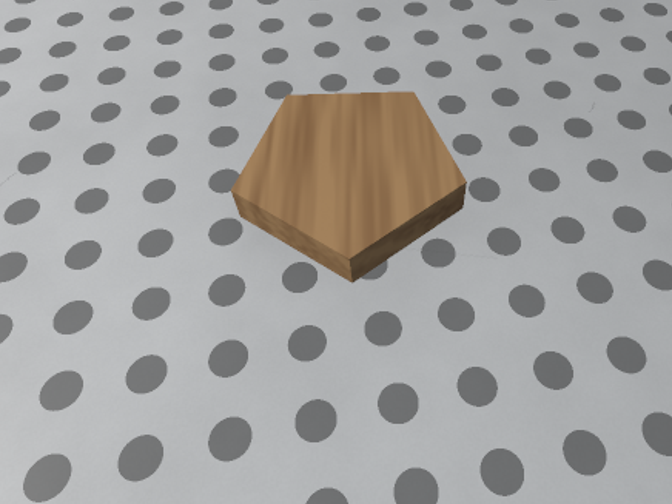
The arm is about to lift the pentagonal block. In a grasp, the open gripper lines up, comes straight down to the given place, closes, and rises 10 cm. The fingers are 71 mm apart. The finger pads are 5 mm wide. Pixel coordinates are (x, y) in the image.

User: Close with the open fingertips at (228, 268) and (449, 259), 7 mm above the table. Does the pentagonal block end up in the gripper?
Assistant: No.
